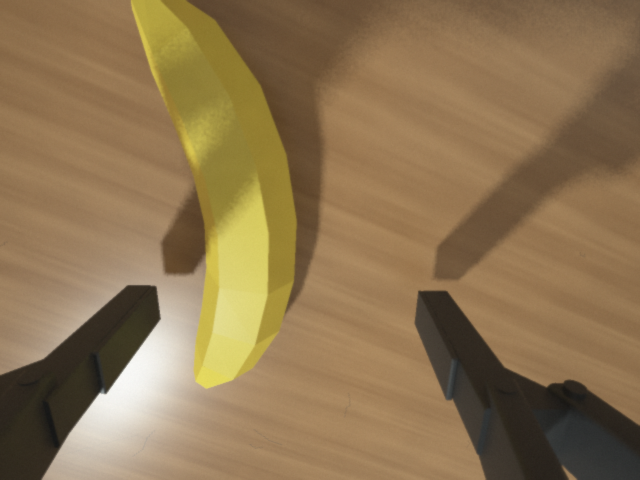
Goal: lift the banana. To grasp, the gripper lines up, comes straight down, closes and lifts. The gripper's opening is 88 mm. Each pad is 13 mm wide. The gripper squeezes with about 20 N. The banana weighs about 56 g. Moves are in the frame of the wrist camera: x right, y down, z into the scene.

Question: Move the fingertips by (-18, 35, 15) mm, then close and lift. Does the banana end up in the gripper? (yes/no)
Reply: no

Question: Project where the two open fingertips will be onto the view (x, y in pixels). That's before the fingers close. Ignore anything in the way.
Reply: (126, 387) and (358, 391)

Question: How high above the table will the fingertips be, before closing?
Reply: 11 mm
